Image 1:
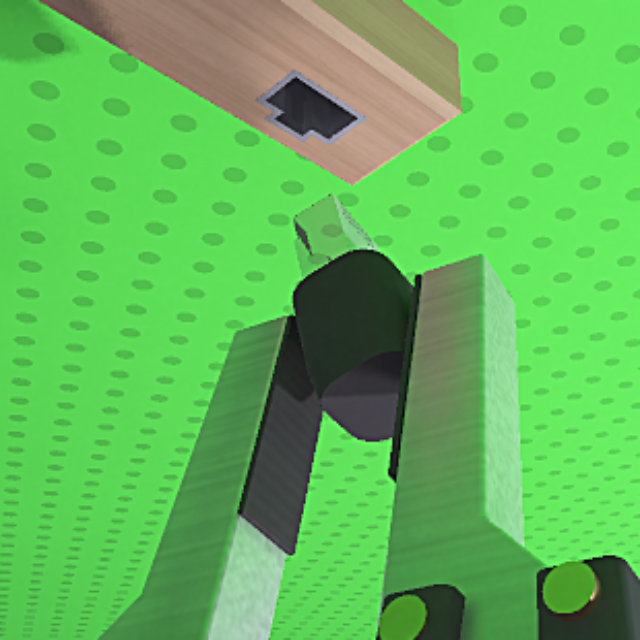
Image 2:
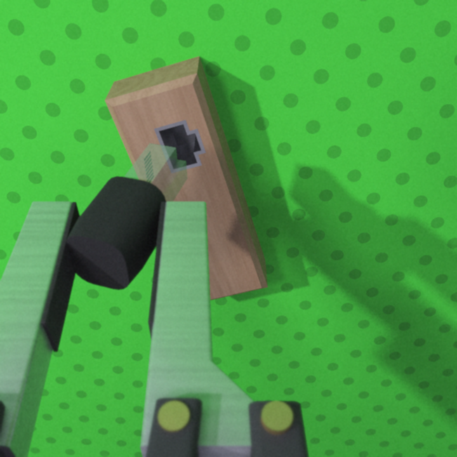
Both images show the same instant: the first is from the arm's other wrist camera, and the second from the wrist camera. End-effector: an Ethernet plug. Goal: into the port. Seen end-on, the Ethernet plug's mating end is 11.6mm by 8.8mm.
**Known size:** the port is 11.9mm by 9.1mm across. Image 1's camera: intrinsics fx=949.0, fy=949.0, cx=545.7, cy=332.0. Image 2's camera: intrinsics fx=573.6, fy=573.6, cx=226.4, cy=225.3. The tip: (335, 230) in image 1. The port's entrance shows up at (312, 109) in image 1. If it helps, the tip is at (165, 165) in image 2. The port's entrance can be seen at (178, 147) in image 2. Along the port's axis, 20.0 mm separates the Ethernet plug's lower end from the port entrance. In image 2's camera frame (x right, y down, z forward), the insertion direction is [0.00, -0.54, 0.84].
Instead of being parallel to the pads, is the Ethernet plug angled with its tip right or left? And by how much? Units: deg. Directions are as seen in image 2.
18° right
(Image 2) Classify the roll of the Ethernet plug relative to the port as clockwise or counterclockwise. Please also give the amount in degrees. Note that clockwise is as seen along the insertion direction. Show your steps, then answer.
Across its tip, its midline runs from (148, 162) to (182, 168)
Matched to the port, that would run from (149, 166) to (181, 163)
So it's rolled about 17° clockwise
So: 17° clockwise
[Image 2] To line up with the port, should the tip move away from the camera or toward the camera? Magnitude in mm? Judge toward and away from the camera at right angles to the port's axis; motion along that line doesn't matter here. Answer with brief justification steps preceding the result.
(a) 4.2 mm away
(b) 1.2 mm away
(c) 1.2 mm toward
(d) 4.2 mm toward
Image 2: tip at (165, 165), port at (178, 147)
Image 1: tip at (335, 230), port at (312, 109)
Let g be the gap along the axis, d the offset away from image 2's camera, and s the offset to the right in image 2
s ≈ -2.3 mm
In image 2 it looks 4.7 mm out along the axis: 0.43 g + 0.9 d + 0.02 s = 4.7
In image 1 it looks 16.6 mm out along the axis: 0.73 g - 0.63 d + 0.27 s = 16.6
Solving: g = 19.9 mm, d = -4.2 mm
So: a
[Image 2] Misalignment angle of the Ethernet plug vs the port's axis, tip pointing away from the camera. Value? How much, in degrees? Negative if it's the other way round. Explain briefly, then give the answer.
Tip at (165, 165)
30 mm back along its center line: (107, 249)
If it were straight, that would be at (151, 235)
The difference has a component of 27.0 px away from the camera
At about 4.13 px/mm, that's 27.0 / 4.13 = 6.5 mm
Its tail end leans asin(6.5 / 30) = 13° that way, so its tip points toward the camera
So: -13
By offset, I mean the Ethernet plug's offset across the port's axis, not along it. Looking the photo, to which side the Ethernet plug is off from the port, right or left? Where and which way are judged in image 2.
Left
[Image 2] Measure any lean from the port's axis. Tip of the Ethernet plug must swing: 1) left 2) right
1
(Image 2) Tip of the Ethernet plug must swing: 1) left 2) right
1
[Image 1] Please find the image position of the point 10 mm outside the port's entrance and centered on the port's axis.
(310, 160)
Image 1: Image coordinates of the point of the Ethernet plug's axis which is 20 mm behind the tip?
(362, 321)
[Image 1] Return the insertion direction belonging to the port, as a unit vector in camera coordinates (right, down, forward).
[-0.09, -0.86, 0.50]
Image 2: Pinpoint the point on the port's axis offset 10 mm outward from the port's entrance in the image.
(175, 163)
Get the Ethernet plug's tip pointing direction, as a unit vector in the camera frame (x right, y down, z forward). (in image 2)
[0.32, -0.64, 0.70]
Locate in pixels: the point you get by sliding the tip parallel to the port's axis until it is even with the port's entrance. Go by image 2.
(172, 131)
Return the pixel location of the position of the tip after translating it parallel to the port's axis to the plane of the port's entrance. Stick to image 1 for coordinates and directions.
(337, 125)
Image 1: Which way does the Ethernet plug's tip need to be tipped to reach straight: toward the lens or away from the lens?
Toward the lens, by 18°.
